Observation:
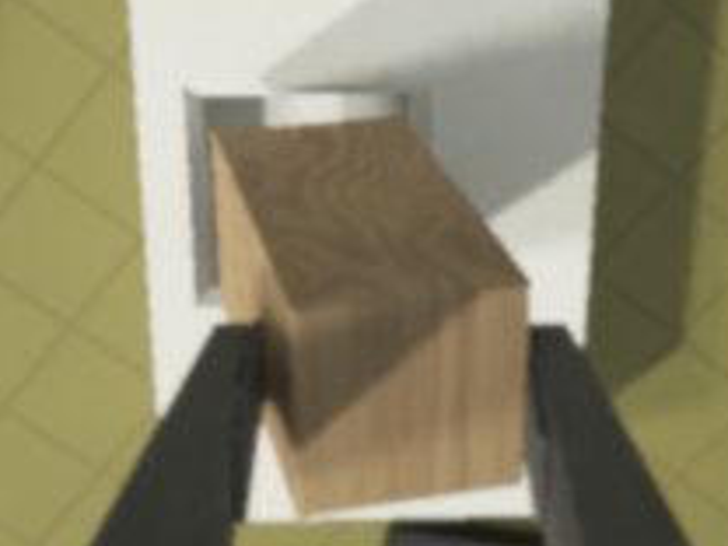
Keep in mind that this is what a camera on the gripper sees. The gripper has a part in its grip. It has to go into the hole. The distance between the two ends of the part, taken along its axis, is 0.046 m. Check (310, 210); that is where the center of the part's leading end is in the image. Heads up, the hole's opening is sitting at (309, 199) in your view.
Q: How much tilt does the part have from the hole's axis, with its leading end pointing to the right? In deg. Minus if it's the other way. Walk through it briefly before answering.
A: Leading end at (310, 210)
30 mm back along its center line: (370, 323)
If it were straight, that would be at (312, 328)
The difference has a component of 58.4 px to the right
At about 9.89 px/mm, that's 58.4 / 9.89 = 5.9 mm
Its tail end leans asin(5.9 / 30) = 11° that way, so its leading end points to the left
Final answer: -11
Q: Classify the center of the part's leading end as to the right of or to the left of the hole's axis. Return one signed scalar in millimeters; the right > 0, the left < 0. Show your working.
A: Leading end at (310, 210), hole at (309, 199)
Gap along the axis ≈ 3.4 mm
Pushed straight in, it lands at (309, 199)
Its miss has a component of 0.0 px to the left
Scale that way ≈ 8.29 px/mm
Offset = 0.0 / 8.29 = 0.0 mm
Final answer: 0.0
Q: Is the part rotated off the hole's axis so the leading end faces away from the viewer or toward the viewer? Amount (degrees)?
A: 0°
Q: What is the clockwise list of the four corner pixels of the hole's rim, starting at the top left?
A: (200, 100), (415, 98), (412, 290), (209, 294)
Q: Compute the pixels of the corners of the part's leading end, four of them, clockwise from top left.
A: (215, 133), (397, 117), (397, 281), (224, 301)
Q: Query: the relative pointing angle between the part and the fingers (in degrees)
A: 15°
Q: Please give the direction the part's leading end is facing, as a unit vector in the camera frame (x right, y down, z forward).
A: [-0.25, -0.43, 0.87]
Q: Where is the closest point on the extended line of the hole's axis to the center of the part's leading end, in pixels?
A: (310, 210)
